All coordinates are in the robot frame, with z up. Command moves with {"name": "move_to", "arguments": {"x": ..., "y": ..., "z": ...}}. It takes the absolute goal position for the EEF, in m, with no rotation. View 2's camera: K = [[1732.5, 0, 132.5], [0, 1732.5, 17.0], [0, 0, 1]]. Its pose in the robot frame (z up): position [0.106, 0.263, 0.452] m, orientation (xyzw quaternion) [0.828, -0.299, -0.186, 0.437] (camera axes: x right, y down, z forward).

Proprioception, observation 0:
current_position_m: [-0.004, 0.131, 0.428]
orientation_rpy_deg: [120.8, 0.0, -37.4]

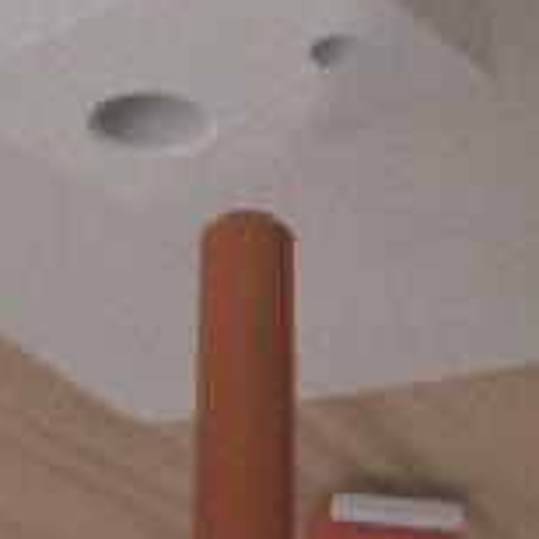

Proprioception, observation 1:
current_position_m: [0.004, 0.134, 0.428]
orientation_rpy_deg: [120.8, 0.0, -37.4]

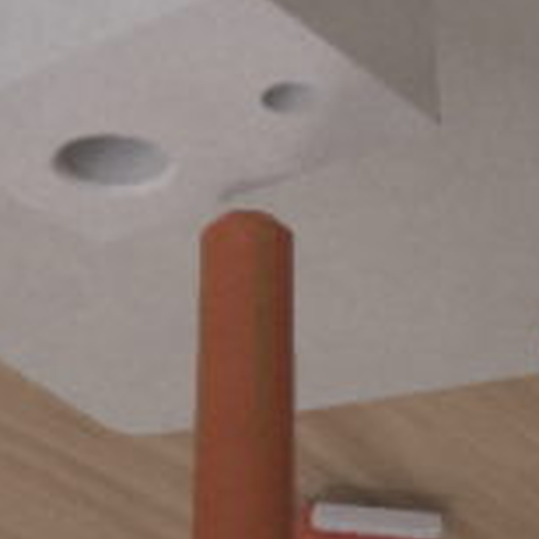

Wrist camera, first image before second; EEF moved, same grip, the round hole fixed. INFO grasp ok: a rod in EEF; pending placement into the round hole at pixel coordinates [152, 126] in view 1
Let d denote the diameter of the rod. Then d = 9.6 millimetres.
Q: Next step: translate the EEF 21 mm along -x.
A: {"name": "move_to", "arguments": {"x": -0.017, "y": 0.134, "z": 0.428}}
